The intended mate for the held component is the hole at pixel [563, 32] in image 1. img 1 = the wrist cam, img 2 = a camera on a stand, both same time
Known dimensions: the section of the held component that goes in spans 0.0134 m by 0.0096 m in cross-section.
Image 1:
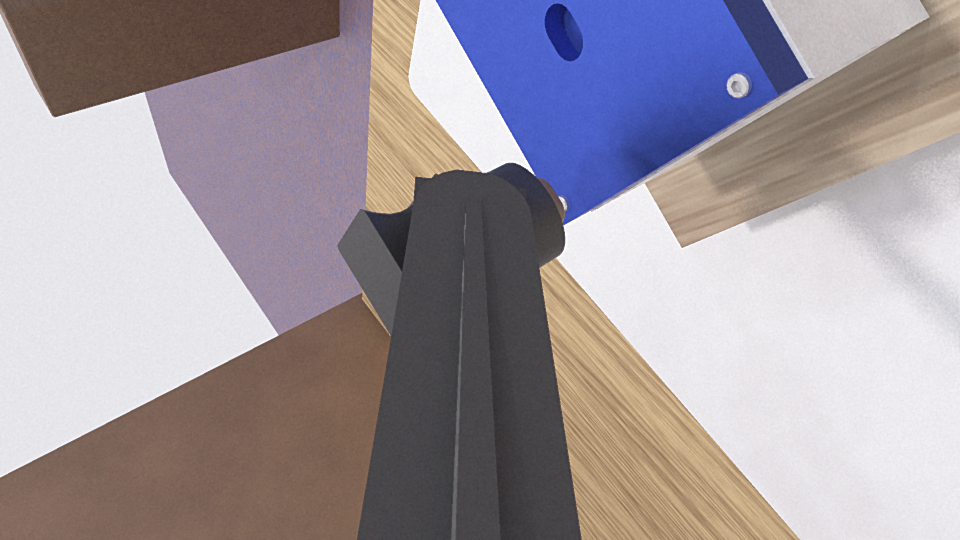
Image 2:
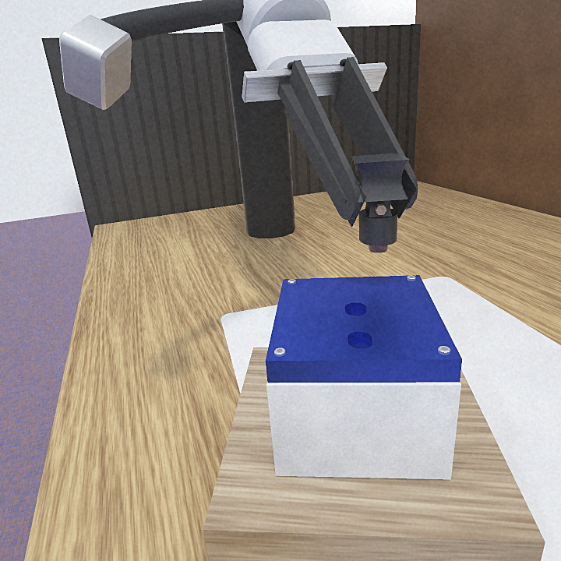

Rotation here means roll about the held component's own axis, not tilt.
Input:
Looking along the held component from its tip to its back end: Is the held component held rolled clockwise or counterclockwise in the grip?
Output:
counterclockwise

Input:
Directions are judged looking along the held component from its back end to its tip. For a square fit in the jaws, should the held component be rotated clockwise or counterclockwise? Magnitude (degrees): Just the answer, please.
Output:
23° counterclockwise

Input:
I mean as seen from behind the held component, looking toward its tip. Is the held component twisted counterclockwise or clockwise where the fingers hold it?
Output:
clockwise

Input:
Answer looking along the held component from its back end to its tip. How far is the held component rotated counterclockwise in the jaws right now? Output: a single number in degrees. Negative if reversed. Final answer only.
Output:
-23
